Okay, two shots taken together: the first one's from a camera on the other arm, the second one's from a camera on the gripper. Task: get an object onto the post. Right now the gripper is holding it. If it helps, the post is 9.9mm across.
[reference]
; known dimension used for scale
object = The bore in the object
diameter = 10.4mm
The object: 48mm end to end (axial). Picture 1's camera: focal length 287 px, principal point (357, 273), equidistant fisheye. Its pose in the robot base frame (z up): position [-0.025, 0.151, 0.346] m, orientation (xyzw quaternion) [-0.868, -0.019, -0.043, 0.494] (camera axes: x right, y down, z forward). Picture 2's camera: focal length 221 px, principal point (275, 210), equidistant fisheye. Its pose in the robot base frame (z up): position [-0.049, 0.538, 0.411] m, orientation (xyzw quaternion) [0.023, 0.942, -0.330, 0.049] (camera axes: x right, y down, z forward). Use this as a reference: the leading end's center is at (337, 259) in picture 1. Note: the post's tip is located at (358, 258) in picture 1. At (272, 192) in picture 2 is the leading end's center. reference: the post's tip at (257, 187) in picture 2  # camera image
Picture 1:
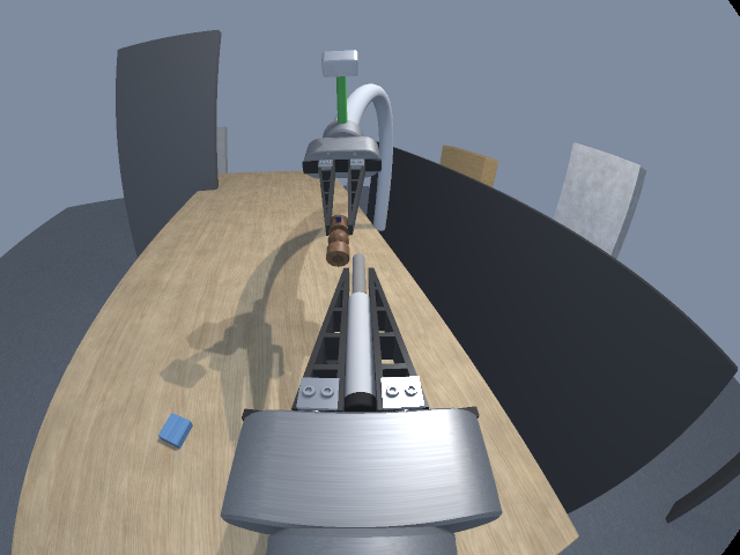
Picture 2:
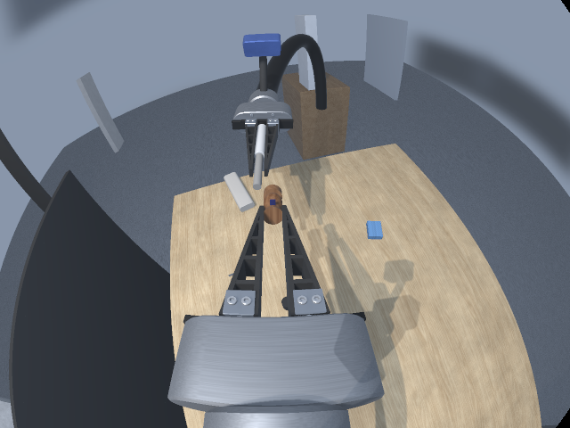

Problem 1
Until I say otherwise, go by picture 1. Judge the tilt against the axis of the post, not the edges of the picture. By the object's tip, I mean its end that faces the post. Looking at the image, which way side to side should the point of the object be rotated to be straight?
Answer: Left
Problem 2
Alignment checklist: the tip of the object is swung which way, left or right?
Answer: right
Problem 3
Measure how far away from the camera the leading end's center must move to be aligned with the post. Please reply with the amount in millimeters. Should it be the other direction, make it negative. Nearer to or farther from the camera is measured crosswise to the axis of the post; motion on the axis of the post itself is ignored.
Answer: -5
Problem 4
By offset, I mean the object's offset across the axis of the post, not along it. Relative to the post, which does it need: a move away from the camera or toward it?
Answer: toward
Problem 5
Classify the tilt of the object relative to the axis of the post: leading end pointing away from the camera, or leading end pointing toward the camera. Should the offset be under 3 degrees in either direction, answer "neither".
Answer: away
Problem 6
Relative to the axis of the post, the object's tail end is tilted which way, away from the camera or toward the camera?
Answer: toward
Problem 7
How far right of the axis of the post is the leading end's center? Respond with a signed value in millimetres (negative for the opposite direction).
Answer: -17
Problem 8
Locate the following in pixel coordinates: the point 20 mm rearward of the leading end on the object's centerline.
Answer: (338, 242)
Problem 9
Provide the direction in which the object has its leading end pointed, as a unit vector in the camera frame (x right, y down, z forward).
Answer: [0.02, 0.77, -0.64]
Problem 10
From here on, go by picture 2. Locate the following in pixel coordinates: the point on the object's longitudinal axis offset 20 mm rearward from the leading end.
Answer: (272, 201)
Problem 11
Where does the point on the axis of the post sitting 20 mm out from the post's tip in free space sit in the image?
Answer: (256, 200)
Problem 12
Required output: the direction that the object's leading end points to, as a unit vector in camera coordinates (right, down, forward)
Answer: [-0.02, -0.53, 0.85]
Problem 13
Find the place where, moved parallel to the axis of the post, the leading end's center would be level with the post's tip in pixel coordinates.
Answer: (272, 189)
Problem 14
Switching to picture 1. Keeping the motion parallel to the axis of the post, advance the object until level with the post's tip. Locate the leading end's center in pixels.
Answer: (337, 262)
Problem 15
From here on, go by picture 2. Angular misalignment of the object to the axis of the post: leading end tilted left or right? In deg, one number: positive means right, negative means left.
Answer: 0.4
